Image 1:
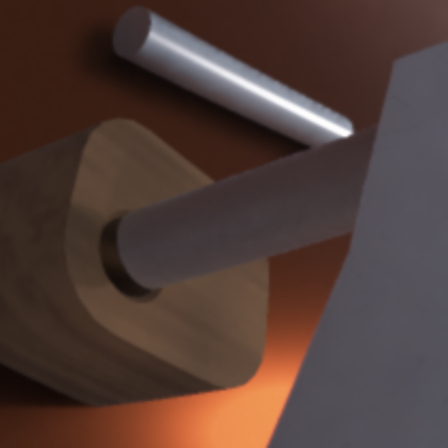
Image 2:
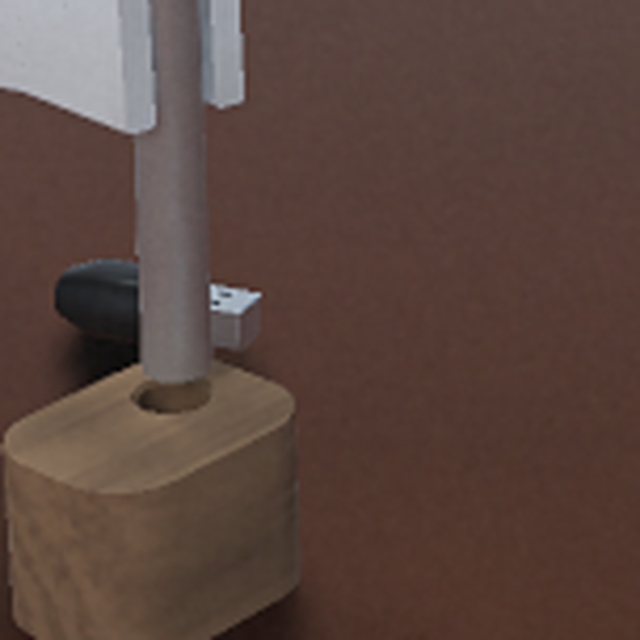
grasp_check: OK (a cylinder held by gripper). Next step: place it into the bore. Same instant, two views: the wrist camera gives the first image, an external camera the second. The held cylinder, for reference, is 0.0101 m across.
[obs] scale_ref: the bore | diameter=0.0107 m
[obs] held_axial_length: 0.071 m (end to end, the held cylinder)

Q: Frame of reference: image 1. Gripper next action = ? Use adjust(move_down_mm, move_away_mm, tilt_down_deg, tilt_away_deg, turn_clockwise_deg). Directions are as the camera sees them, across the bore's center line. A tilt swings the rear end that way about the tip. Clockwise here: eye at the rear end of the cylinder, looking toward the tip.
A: adjust(0.4, 1.5, 1, -2, 0)
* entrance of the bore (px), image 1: [133, 256]
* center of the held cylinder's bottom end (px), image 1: [145, 249]
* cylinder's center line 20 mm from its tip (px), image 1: [272, 209]
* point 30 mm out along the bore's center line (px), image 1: [323, 201]
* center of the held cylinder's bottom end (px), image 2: [177, 366]
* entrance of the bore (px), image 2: [173, 394]
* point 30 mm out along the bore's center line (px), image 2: [164, 203]
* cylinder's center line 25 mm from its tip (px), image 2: [171, 209]
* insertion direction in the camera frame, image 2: [0.00, 0.96, 0.28]
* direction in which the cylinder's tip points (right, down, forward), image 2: [-0.01, 0.95, 0.30]
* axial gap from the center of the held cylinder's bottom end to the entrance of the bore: 3.8 mm
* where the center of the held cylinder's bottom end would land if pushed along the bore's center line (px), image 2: [178, 389]
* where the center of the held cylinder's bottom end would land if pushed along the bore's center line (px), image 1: [125, 255]
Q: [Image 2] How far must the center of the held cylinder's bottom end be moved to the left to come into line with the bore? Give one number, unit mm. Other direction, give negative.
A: +0.7
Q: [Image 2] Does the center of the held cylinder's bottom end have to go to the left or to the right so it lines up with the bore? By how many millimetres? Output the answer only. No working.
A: 0.7 mm left
